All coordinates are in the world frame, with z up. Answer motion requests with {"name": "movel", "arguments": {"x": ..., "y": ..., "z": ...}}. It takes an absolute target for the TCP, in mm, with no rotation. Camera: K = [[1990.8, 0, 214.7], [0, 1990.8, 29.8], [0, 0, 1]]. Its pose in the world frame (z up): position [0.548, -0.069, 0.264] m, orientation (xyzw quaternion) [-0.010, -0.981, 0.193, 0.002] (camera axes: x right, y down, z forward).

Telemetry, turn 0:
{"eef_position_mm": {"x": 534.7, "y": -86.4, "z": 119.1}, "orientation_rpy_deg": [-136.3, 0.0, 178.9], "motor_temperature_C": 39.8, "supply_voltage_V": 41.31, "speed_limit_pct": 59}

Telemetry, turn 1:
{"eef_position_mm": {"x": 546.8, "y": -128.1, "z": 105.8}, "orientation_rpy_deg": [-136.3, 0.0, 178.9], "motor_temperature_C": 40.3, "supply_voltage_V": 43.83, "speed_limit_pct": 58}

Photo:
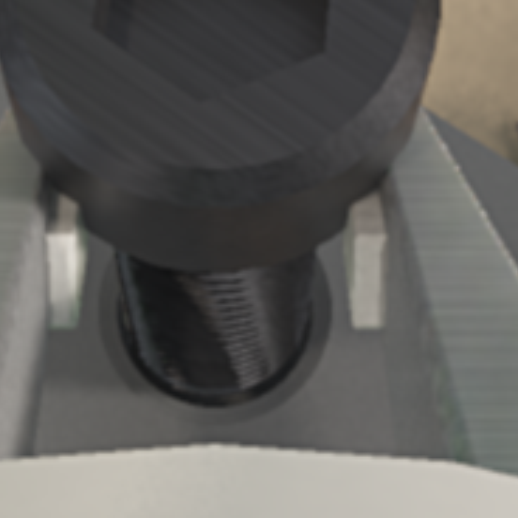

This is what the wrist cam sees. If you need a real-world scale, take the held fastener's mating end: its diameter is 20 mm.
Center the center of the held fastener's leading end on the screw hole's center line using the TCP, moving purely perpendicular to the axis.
{"name": "movel", "arguments": {"x": 546.8, "y": -128.4, "z": 105.8}}
